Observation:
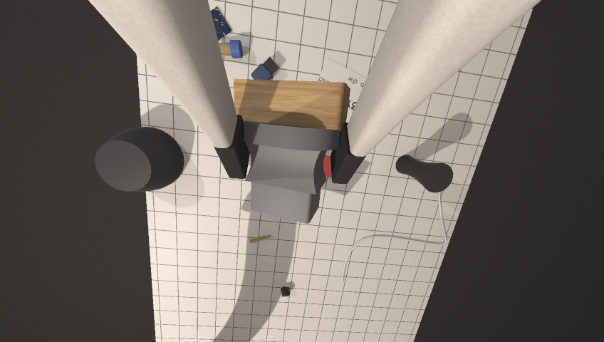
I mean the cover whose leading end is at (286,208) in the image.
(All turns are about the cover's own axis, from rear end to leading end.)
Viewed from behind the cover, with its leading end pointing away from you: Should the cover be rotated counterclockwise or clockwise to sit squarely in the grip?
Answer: Counterclockwise

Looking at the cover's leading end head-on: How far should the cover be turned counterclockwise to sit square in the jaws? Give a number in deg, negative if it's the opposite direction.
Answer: -21.8

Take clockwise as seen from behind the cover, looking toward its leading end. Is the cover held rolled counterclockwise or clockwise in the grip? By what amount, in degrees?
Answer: Clockwise, 21.8°
